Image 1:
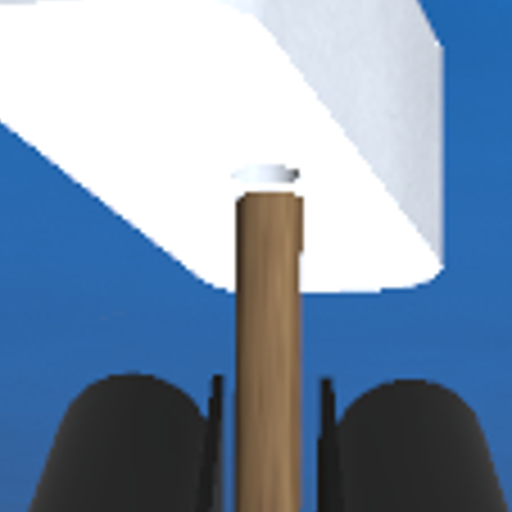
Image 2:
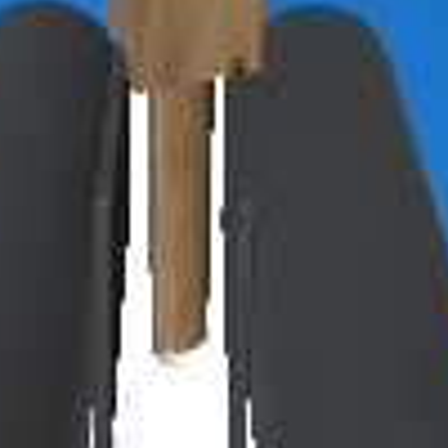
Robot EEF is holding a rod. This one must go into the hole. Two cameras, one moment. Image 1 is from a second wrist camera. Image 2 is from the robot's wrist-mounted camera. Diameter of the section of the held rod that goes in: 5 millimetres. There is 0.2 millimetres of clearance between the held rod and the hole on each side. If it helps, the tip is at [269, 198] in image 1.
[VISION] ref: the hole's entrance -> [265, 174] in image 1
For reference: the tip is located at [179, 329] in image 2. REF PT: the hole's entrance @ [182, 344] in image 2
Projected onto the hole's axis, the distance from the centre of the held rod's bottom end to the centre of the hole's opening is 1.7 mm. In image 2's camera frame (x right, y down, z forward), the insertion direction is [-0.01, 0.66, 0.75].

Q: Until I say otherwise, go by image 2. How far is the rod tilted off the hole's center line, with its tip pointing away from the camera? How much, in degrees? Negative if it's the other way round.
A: -3
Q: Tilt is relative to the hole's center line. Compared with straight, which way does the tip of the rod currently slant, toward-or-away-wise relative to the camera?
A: Toward the camera
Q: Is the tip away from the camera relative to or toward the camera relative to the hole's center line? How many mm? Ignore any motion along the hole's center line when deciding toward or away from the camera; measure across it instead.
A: 0.4 mm away
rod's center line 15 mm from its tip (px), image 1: [267, 396]
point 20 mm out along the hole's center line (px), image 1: [261, 437]
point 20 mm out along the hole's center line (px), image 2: [185, 197]
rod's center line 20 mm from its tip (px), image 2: [180, 170]
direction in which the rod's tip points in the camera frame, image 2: [0.00, 0.69, 0.72]
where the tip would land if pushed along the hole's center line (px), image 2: [178, 340]
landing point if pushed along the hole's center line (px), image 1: [270, 176]
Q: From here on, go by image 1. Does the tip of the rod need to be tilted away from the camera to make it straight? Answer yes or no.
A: yes
